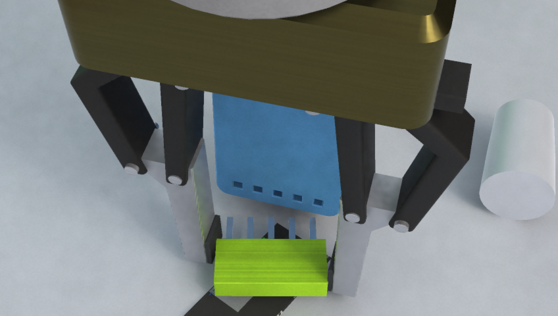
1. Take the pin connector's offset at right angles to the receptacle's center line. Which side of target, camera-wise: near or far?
Far.
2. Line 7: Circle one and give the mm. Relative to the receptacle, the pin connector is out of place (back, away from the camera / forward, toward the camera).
Back, away from the camera, 7.7 mm
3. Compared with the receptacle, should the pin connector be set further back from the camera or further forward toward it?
Further forward
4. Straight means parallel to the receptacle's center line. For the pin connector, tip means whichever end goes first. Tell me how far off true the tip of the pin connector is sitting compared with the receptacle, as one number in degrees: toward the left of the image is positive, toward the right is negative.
15°
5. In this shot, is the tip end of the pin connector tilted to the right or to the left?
It's tilted to the left.
